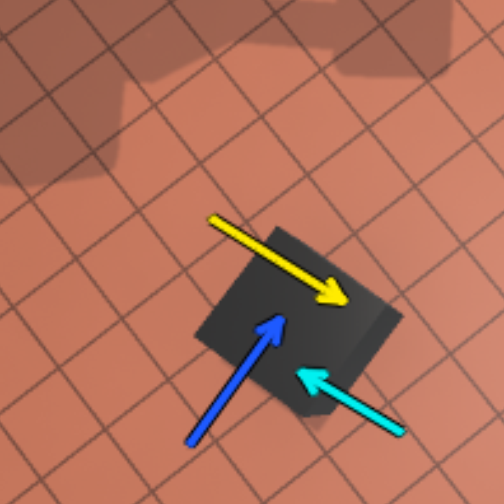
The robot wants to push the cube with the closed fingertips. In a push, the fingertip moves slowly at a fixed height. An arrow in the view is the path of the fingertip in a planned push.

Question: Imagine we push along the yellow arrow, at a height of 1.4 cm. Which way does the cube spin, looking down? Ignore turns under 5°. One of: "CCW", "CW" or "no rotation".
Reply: CW
